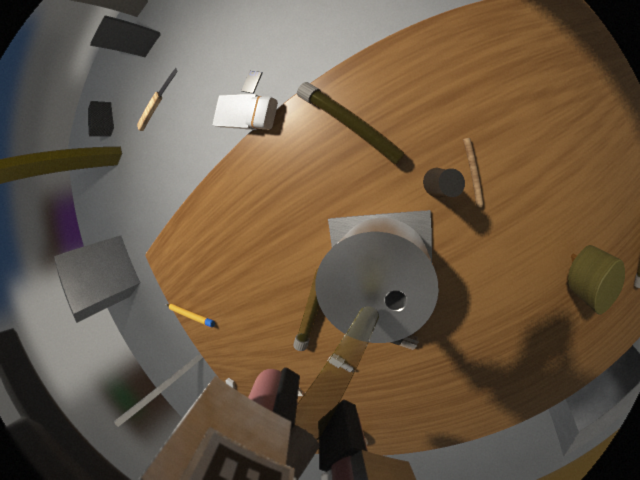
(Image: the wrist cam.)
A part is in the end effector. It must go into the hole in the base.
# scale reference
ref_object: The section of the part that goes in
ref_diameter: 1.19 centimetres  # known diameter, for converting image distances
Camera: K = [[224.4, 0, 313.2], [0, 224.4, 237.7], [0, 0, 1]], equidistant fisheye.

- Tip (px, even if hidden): [369, 314]
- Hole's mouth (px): [395, 301]
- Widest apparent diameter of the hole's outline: 22 px
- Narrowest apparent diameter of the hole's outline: 19 px
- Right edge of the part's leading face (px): [378, 316]
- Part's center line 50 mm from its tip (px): [339, 370]
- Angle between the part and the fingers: 28°
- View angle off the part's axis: 31°
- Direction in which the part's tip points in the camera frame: [0.44, -0.16, 0.88]
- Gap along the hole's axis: 10 mm
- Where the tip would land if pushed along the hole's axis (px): [371, 306]
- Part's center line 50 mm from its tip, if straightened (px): [348, 379]

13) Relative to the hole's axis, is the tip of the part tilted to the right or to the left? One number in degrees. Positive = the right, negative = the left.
5

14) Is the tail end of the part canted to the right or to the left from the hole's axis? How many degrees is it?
Left, 5°

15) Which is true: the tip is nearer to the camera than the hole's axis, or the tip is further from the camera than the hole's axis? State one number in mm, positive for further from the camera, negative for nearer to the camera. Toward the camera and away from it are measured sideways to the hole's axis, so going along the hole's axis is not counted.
6

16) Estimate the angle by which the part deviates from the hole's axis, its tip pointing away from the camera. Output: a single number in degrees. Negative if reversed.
4

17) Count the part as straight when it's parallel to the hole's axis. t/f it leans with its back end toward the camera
true

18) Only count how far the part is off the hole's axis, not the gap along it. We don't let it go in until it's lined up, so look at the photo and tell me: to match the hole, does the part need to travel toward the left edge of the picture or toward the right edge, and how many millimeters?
Toward the right edge, 14 mm
